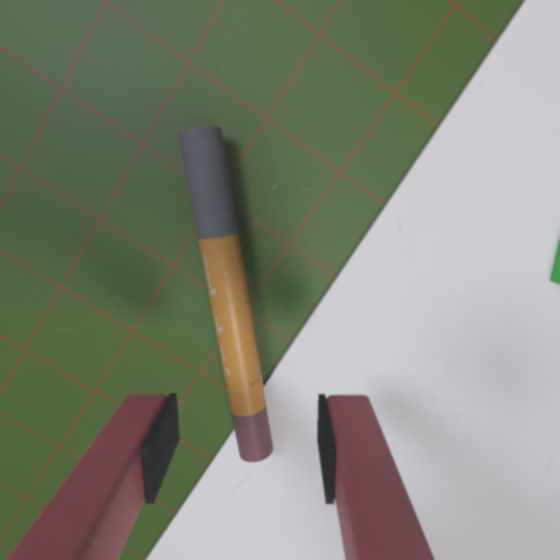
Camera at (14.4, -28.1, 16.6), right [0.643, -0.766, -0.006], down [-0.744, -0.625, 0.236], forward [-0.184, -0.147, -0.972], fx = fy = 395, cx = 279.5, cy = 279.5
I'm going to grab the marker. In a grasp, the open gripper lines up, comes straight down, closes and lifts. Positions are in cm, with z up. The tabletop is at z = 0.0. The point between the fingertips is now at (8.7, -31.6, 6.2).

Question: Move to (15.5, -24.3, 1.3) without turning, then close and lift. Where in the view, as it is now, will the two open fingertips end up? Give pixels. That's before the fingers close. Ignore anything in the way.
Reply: (164, 90) and (278, 90)

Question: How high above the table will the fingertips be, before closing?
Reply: 1.3 cm

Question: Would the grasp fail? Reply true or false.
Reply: true

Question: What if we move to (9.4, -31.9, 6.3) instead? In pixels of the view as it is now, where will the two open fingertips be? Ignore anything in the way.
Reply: (201, 406) and (342, 407)

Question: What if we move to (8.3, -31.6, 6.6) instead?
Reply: (167, 432) and (308, 433)

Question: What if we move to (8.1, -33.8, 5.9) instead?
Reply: (226, 462) and (356, 462)

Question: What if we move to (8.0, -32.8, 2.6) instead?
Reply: (216, 393) and (320, 394)

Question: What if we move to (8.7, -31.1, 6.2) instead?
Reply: (165, 406) and (304, 407)

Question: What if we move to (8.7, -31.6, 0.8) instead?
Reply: (210, 344) and (306, 344)

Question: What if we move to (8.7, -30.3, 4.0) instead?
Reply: (165, 358) and (284, 358)
